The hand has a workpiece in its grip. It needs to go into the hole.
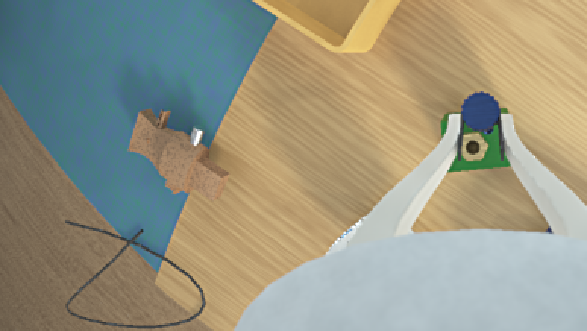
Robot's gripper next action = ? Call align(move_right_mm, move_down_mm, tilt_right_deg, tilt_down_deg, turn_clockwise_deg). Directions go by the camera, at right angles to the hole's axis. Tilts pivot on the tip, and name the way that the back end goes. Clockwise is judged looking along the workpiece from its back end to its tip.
align(-6.6, 9.2, 5, 18, 0)
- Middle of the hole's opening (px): (472,147)
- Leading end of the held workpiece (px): (487,127)
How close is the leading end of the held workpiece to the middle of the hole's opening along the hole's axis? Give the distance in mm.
Hard to tell from nearly end-on: roughly 0 to 7 mm. A side view would settle it.
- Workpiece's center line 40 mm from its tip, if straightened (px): (489,144)
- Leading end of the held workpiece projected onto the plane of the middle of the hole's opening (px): (487,127)
